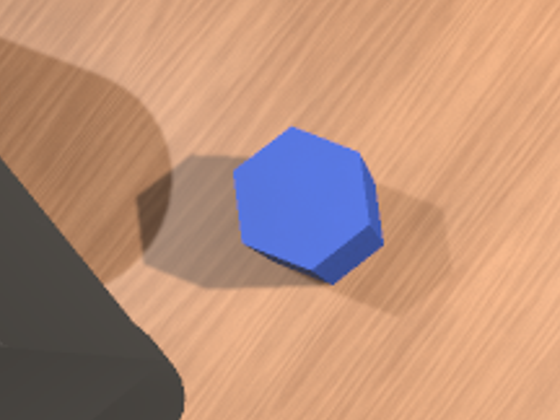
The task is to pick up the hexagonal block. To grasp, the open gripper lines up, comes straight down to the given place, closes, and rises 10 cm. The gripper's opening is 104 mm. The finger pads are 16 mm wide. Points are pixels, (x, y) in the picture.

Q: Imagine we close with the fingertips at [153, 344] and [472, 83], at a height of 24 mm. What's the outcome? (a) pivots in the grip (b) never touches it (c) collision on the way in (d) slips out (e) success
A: e
